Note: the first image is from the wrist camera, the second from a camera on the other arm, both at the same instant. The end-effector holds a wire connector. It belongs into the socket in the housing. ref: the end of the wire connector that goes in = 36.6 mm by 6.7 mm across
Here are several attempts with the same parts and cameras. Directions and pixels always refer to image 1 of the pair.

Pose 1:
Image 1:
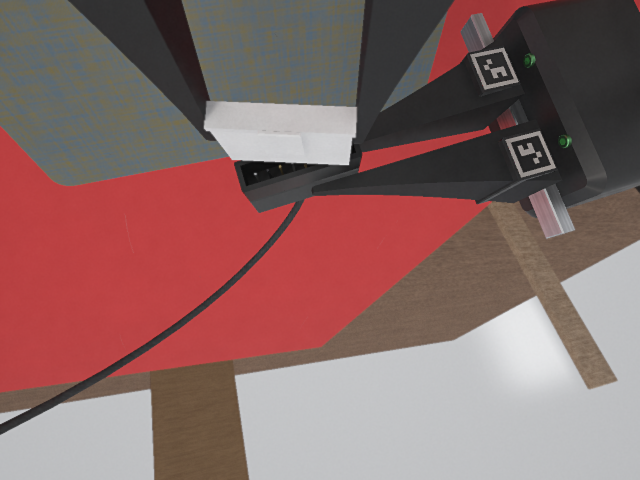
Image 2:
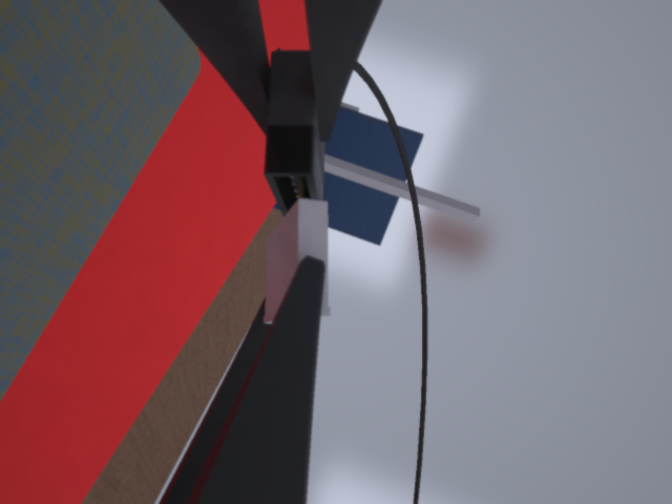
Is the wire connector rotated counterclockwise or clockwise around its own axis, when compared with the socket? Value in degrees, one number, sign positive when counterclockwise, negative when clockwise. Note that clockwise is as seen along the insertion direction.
-21

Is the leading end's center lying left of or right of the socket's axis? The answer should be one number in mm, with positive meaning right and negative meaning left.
-1.8

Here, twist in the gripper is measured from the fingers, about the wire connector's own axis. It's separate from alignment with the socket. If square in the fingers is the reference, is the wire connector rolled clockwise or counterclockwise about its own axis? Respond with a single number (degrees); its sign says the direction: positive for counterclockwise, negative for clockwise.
-2

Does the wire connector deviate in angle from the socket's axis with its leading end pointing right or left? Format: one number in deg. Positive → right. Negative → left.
1
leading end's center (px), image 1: [290, 152]
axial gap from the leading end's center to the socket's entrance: 3.8 mm

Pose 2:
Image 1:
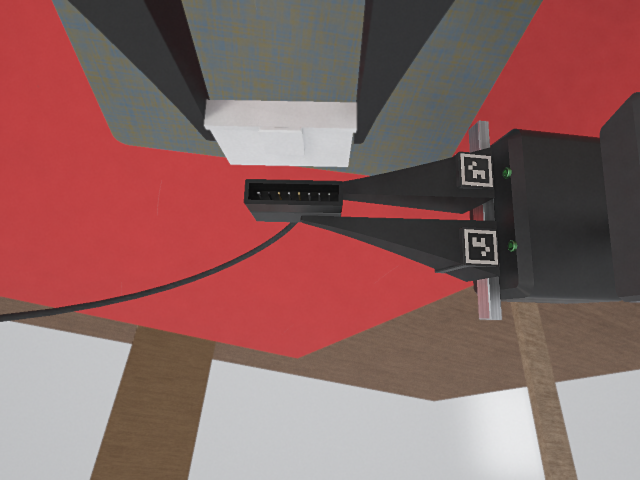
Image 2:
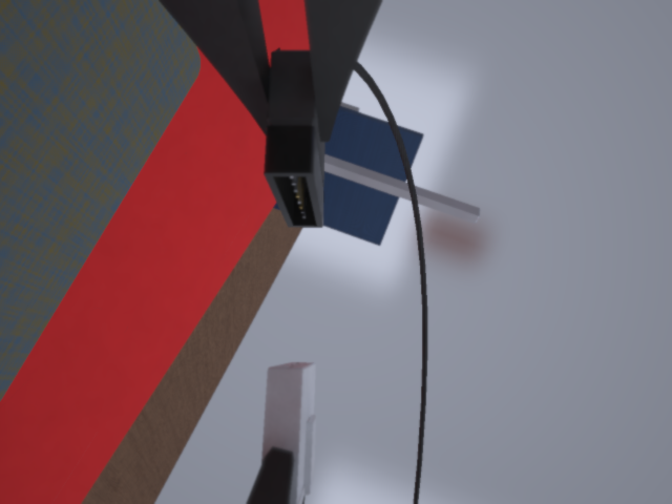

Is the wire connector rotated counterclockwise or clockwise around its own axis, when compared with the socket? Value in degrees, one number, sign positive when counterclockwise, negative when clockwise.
0

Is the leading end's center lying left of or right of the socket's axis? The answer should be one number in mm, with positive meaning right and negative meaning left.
1.6

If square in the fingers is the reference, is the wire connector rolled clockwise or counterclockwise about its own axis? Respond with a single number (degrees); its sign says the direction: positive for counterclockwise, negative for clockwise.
0
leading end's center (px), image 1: [289, 156]
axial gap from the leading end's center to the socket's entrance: 39.7 mm

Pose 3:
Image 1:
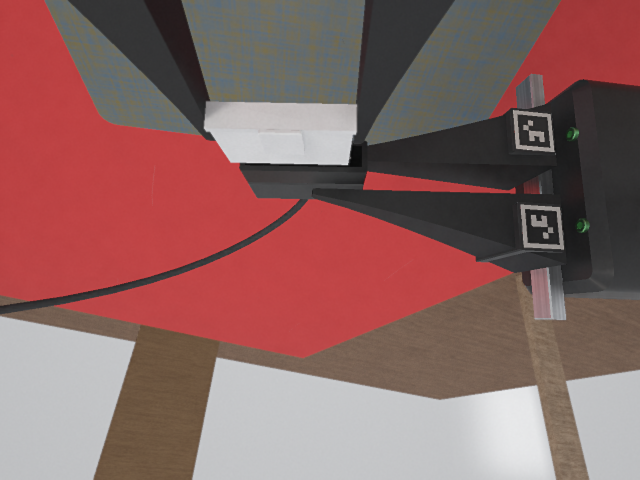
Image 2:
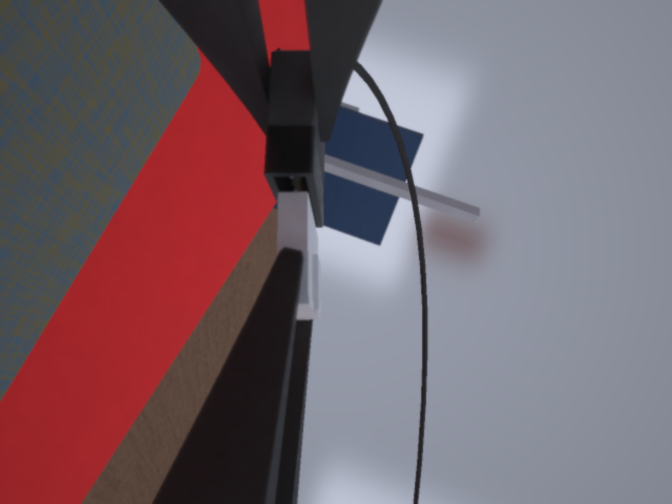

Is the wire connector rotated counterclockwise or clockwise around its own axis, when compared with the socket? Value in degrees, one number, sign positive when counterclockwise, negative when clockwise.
0

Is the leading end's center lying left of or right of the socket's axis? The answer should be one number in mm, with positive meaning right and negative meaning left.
-4.2

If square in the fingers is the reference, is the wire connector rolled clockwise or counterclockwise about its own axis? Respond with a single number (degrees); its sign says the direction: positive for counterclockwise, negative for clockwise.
0

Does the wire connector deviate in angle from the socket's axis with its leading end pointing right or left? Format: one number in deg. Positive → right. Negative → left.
0
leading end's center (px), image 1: [289, 153]
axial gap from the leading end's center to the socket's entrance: 1.8 mm

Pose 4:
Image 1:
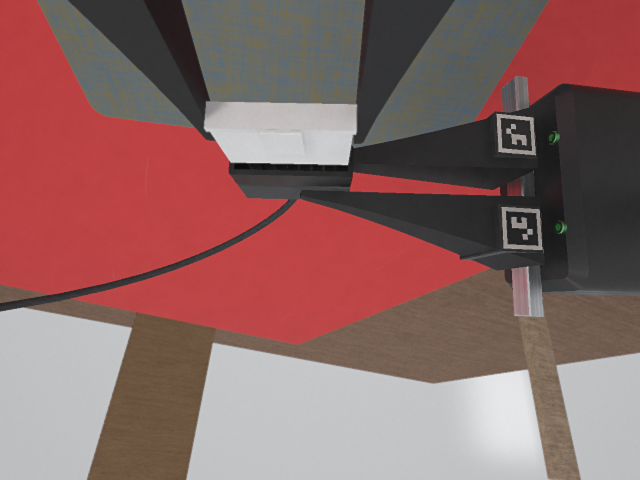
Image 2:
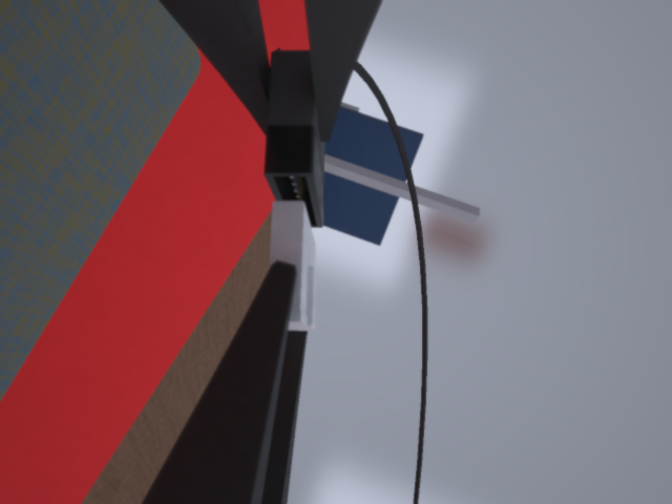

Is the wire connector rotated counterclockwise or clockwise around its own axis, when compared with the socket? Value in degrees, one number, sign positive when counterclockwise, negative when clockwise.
0

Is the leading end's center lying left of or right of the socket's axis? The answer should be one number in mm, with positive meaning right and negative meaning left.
0.0

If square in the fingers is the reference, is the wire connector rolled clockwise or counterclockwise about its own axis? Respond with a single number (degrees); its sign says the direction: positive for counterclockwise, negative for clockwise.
0

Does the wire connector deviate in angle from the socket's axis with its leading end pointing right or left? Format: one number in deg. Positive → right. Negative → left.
0
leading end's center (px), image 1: [289, 153]
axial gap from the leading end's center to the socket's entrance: 5.4 mm

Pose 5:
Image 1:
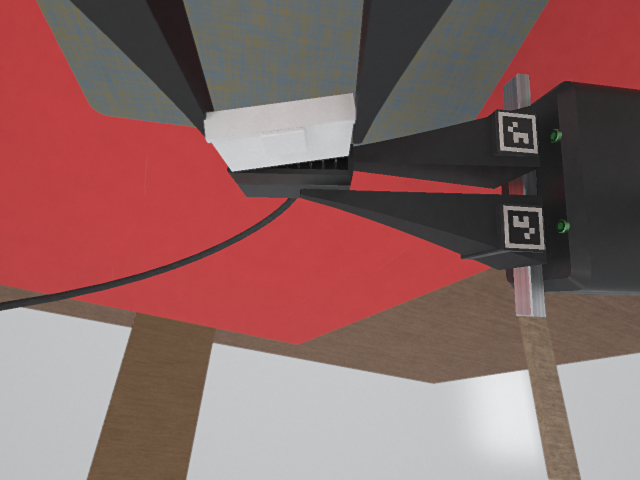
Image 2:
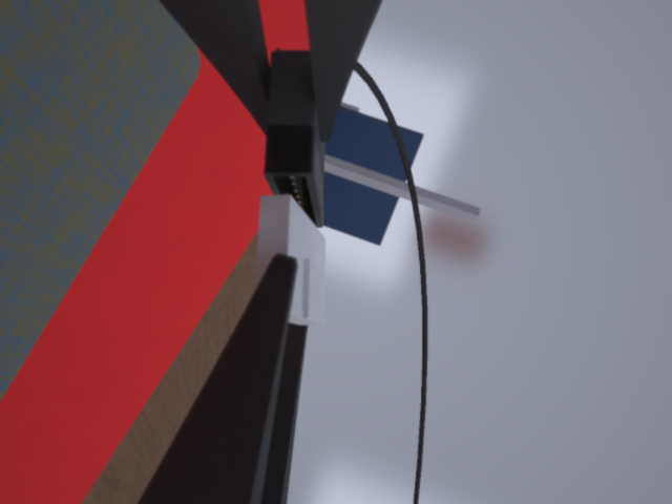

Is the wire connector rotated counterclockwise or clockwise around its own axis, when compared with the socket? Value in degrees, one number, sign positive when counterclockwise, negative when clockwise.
9

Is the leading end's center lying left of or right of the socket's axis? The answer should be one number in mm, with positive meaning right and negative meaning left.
-0.1

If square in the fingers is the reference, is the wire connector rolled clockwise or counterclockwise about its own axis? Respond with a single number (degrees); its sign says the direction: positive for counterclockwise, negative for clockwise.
9

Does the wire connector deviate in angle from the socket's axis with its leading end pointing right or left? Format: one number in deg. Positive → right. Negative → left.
0
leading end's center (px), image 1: [289, 153]
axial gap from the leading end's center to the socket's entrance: 3.9 mm
